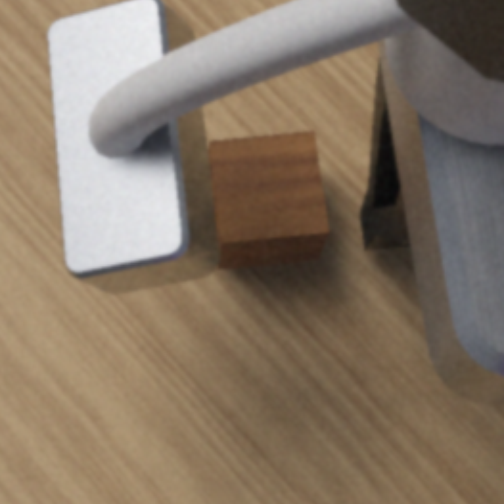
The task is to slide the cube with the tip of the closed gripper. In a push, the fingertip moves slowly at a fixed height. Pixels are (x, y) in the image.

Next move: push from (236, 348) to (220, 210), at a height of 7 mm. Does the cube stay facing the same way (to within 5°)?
No

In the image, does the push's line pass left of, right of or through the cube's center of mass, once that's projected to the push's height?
Left of it

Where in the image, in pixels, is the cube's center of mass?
(265, 201)
